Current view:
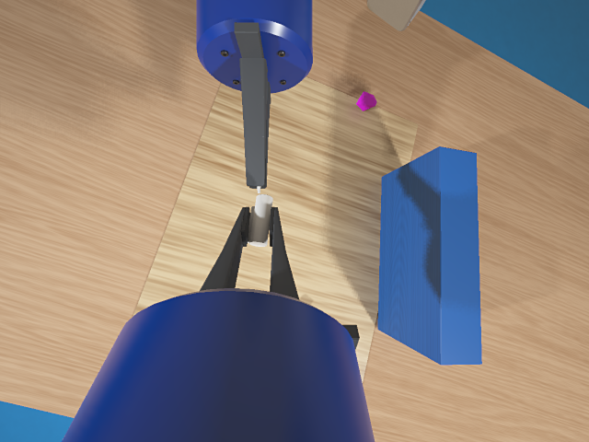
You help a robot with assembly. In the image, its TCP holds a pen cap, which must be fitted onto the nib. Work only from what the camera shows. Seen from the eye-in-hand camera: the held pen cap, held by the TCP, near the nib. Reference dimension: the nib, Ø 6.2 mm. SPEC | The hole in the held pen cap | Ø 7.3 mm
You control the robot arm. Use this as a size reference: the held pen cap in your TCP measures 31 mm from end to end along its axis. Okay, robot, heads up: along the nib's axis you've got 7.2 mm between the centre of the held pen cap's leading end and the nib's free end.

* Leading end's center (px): x=264, y=197
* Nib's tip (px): x=258, y=192
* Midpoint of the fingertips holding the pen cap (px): x=260, y=214
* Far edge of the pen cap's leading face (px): x=264, y=201
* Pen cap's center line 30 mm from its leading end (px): x=258, y=243
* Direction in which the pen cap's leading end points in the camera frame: [0.09, -0.93, 0.35]
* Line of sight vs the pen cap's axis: 65.2 degrees
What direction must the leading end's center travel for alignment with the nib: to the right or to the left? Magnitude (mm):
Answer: Left, 4 mm
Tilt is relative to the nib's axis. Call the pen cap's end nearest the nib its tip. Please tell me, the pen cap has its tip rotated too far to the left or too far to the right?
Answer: Too far to the right.
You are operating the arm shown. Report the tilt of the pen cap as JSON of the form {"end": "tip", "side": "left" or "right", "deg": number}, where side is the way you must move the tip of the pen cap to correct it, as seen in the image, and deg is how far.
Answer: {"end": "tip", "side": "left", "deg": 7.0}
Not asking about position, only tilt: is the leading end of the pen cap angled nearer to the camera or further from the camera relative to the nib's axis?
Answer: Further
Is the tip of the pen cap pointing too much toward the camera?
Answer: No
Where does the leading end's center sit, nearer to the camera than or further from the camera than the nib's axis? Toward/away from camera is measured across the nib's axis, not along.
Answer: Nearer
